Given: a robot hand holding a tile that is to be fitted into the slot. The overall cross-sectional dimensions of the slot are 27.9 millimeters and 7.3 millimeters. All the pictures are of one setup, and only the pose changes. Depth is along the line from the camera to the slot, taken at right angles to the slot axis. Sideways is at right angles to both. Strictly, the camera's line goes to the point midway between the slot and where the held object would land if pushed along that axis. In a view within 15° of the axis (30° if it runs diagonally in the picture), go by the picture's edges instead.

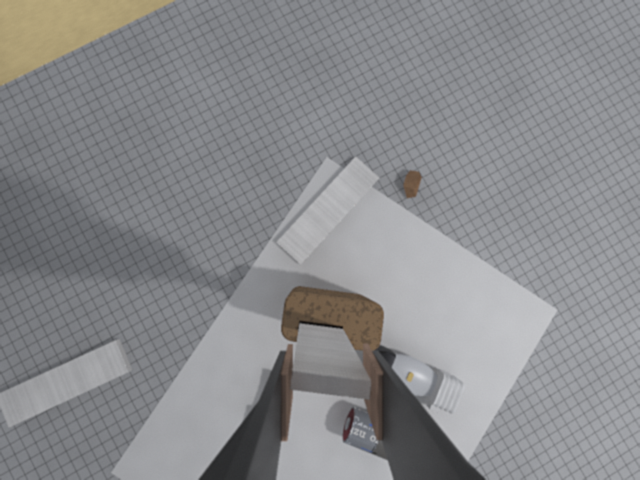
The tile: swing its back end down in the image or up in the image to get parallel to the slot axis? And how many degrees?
0 degrees

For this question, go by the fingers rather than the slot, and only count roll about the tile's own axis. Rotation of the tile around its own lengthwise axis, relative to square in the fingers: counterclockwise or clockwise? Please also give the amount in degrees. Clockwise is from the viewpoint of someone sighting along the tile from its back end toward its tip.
Clockwise, 8 degrees

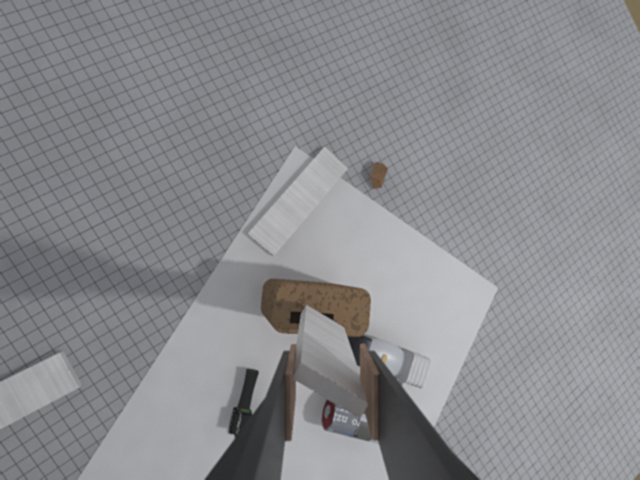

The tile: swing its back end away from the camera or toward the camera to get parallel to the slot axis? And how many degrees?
Away, 10 degrees

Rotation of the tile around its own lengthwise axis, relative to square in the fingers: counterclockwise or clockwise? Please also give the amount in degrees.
Clockwise, 31 degrees

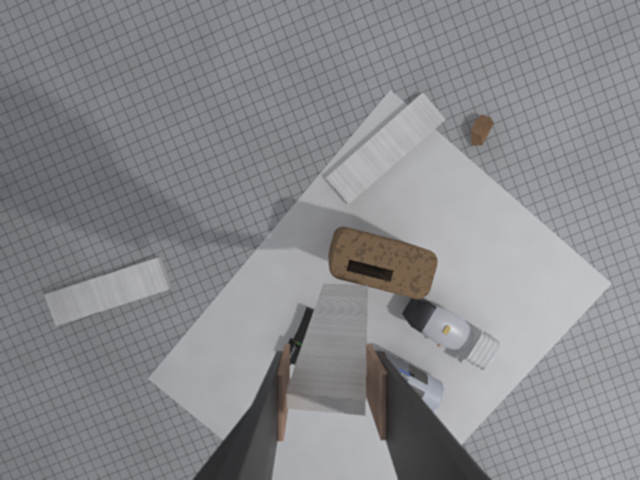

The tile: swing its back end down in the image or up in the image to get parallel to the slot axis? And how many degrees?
Up, 11 degrees

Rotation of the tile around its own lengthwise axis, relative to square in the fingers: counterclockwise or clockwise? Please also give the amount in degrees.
Counterclockwise, 1 degree

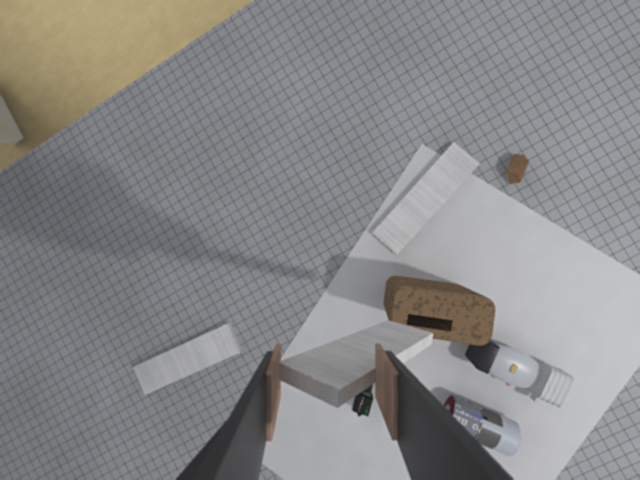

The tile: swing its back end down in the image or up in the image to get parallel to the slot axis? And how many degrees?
Down, 2 degrees

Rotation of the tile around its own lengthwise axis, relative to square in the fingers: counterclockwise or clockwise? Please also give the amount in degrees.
Clockwise, 9 degrees

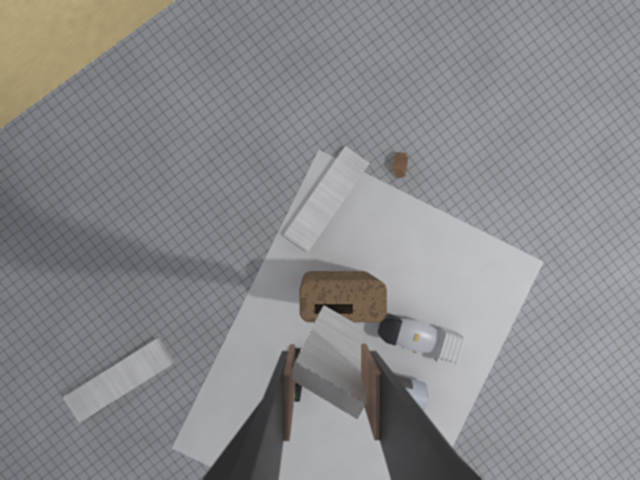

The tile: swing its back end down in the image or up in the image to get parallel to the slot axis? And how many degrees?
0 degrees

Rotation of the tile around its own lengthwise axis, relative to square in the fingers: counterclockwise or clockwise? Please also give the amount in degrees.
Clockwise, 29 degrees

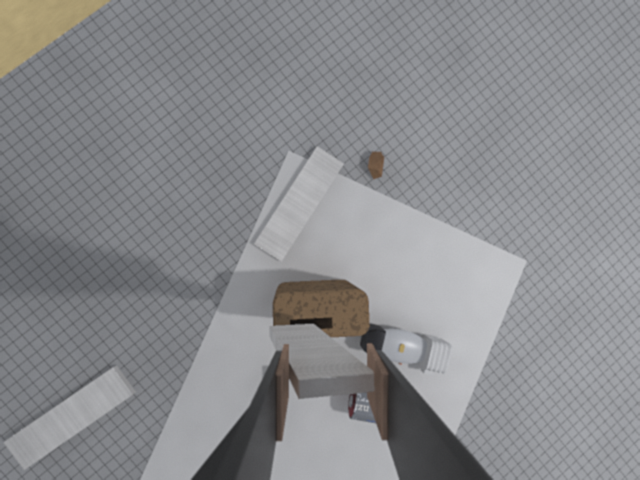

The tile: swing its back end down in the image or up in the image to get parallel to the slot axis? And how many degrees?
Down, 3 degrees

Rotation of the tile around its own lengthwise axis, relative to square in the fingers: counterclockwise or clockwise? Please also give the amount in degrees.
0 degrees

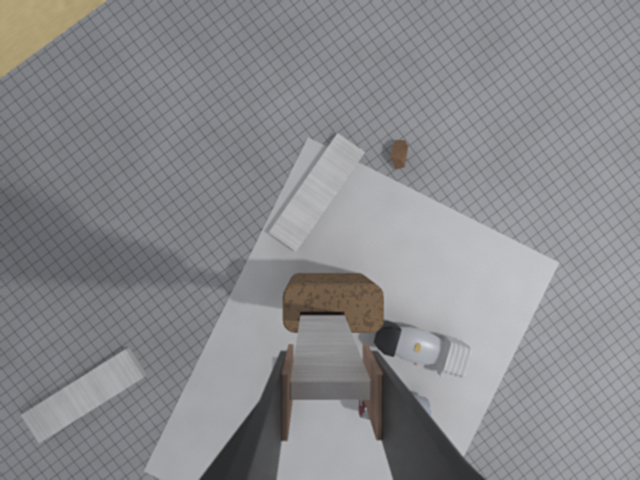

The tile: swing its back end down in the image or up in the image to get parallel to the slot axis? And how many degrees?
0 degrees

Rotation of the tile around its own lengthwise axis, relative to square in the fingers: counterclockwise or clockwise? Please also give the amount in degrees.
0 degrees

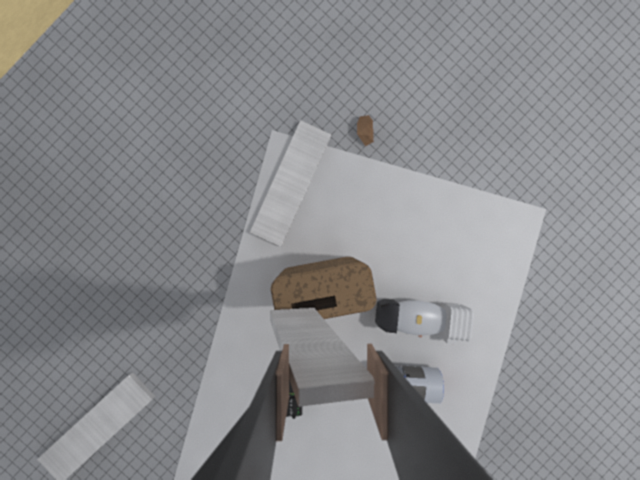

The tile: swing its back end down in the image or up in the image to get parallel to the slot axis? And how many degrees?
Up, 3 degrees

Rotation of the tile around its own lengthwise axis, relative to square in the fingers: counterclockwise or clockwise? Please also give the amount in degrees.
0 degrees
